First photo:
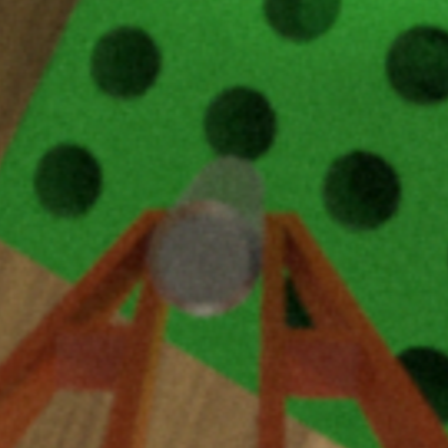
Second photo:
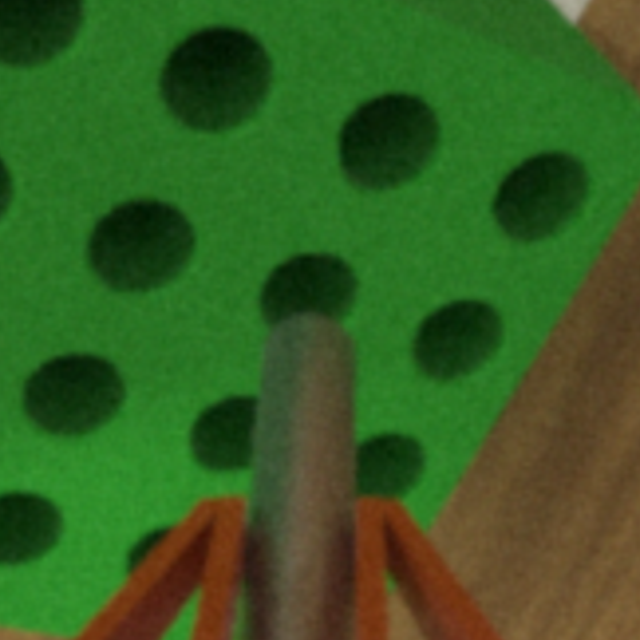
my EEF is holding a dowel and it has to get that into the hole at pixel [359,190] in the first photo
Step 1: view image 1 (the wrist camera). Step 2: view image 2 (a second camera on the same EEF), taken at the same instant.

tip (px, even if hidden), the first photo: (229, 191)
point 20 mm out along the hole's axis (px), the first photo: (332, 203)
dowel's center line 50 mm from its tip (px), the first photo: (213, 236)
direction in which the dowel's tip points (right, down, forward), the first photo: [0.02, 0.06, 1.00]
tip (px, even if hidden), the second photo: (310, 347)
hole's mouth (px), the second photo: (143, 249)
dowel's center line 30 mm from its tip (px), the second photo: (301, 547)
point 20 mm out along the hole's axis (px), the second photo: (171, 350)
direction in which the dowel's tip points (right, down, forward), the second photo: [-0.02, -0.61, 0.79]
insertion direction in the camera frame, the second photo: [-0.27, -0.59, 0.77]
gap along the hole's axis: 21.2 mm
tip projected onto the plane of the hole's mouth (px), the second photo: (267, 243)
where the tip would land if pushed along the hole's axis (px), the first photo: (268, 179)
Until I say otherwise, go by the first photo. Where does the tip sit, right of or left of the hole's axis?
left
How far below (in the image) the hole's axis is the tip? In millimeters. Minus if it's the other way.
-1.3
